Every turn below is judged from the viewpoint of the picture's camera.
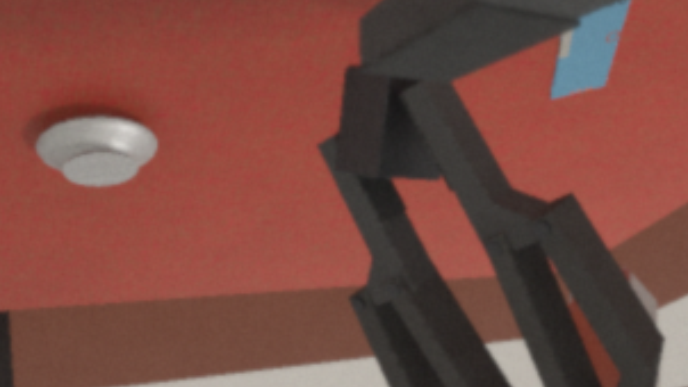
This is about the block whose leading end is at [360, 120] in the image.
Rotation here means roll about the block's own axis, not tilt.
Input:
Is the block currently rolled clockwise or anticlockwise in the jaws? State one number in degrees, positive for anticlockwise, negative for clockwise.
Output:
-29

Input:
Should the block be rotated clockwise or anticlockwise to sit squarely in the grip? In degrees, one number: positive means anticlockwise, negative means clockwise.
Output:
29
